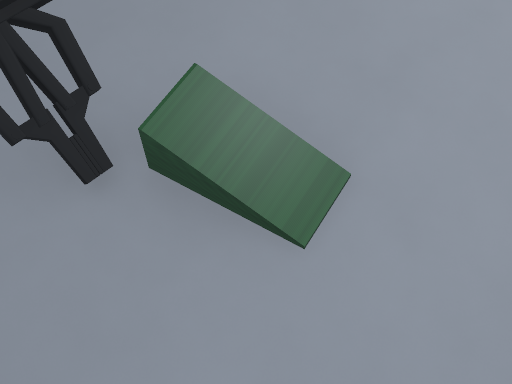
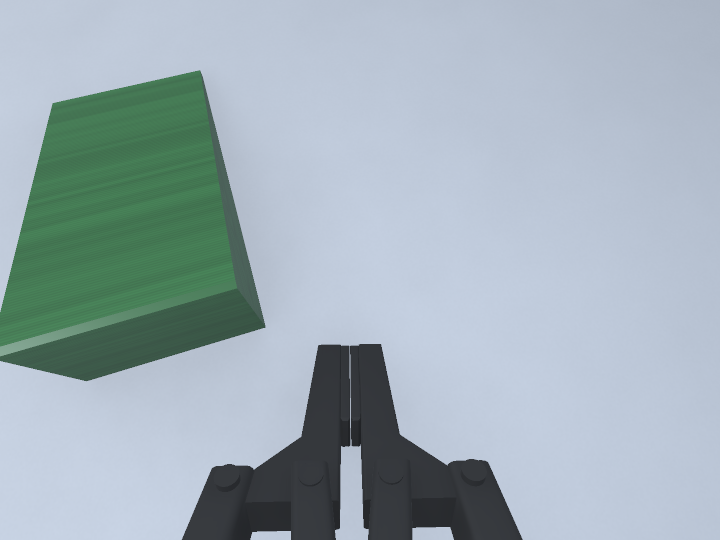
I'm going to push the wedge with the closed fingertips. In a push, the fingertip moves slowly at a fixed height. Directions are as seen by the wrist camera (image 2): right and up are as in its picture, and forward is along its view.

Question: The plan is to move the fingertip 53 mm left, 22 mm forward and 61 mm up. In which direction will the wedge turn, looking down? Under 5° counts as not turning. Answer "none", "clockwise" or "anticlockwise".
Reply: anticlockwise

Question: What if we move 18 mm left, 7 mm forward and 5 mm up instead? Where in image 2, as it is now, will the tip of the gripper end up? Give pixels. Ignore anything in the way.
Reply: (286, 334)
